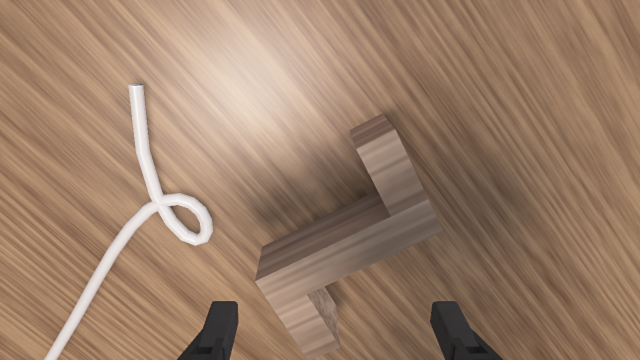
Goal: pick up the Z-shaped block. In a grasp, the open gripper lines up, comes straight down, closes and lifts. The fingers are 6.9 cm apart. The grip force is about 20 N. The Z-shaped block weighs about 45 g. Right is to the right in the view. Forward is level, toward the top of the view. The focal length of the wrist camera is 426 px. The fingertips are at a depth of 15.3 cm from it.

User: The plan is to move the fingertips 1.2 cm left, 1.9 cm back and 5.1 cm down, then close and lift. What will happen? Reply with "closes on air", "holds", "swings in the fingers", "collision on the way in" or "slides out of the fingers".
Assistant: holds

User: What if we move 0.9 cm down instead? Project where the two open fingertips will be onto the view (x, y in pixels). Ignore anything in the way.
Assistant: (242, 296) and (424, 296)

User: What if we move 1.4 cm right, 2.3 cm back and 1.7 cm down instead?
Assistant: (283, 331) and (449, 331)

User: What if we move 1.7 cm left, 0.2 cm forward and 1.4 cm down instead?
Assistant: (198, 285) and (377, 286)

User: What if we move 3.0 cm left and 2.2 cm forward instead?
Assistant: (145, 259) and (349, 259)
